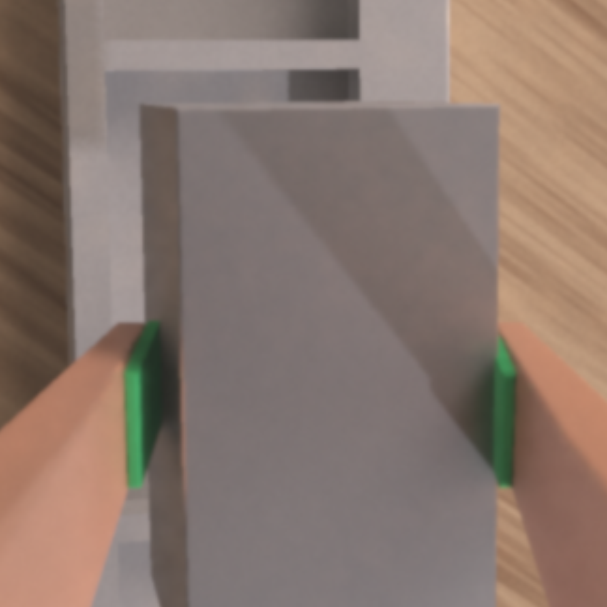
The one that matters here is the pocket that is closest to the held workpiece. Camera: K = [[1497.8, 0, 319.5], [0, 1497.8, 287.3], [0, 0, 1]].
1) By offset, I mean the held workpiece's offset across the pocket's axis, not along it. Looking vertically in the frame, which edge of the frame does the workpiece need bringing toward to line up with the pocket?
The top edge
